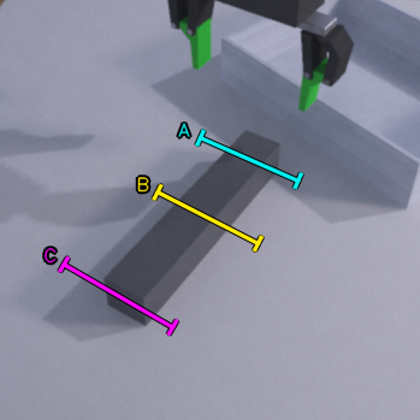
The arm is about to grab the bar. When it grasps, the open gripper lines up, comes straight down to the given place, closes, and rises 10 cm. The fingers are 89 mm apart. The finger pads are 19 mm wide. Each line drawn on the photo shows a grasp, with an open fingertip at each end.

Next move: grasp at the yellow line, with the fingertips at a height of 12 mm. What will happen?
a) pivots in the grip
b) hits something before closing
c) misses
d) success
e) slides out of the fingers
d
